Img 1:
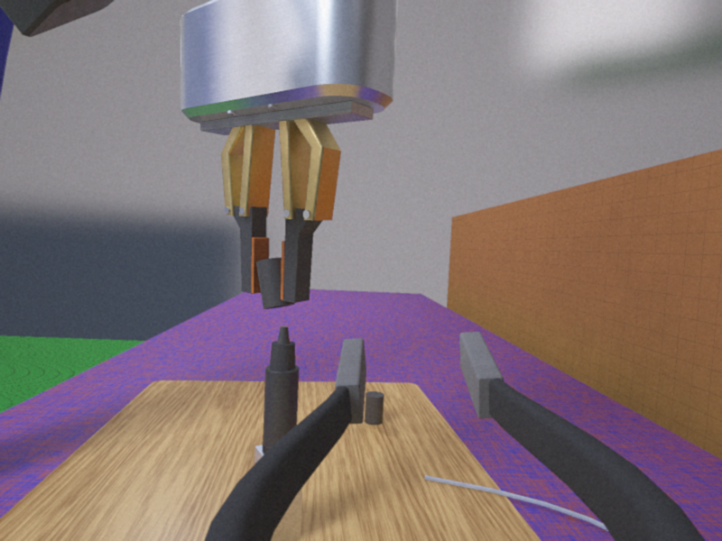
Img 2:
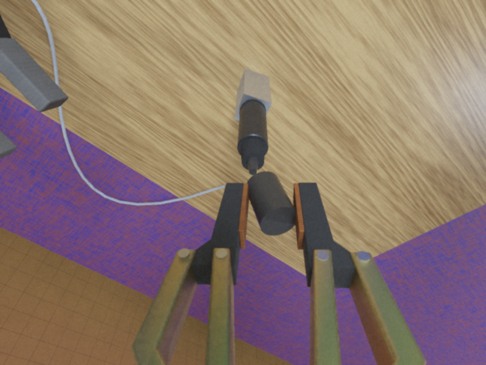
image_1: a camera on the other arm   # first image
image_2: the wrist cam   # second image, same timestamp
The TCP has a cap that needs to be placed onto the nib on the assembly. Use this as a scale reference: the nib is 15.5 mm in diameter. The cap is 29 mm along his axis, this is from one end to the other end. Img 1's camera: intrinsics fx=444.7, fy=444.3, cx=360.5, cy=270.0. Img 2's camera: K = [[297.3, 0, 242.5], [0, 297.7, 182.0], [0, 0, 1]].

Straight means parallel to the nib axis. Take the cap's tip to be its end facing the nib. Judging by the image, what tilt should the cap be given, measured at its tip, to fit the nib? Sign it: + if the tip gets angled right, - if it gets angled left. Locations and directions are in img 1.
-11°
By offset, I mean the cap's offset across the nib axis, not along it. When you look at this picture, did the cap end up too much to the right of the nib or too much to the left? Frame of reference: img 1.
left
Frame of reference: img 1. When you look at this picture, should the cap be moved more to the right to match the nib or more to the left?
right
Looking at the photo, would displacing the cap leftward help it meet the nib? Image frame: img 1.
No
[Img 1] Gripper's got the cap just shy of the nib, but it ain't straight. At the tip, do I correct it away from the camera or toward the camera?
Away
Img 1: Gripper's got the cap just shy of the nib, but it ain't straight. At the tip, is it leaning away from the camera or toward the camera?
Toward
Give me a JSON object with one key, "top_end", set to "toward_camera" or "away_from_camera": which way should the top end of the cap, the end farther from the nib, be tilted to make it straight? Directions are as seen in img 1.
{"top_end": "toward_camera"}
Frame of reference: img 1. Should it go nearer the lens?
Yes
